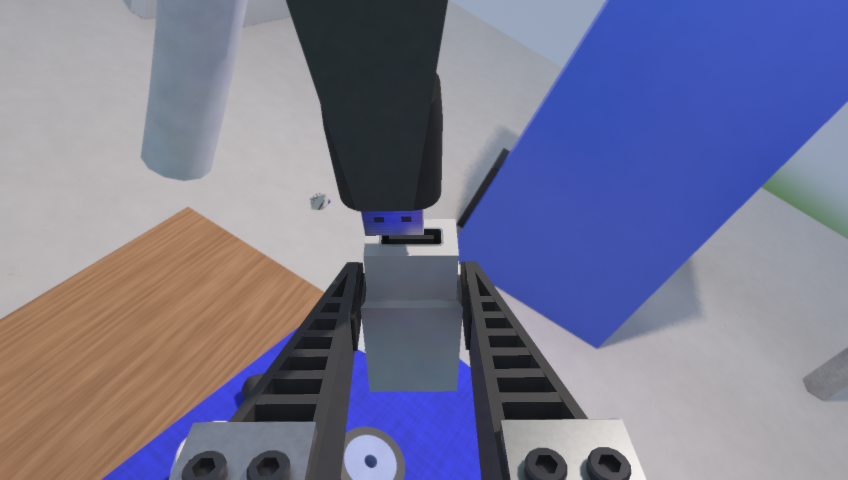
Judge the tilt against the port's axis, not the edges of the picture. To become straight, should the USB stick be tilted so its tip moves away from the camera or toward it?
It should be tilted so its tip moves toward the camera.
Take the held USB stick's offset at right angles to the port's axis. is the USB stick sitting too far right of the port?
no
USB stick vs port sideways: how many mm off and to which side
3 mm, left
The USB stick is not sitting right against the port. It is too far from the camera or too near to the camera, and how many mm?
Too near to the camera, by 1 mm.
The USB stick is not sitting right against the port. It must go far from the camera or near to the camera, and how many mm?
Far from the camera, by 1 mm.
